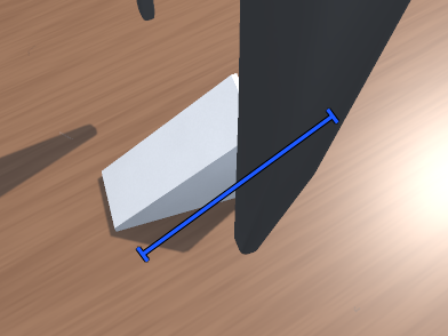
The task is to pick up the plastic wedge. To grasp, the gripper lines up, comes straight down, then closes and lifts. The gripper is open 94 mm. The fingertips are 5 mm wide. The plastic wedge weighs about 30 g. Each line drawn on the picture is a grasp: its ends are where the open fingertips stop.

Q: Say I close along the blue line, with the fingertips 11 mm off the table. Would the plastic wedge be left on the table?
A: Yes.
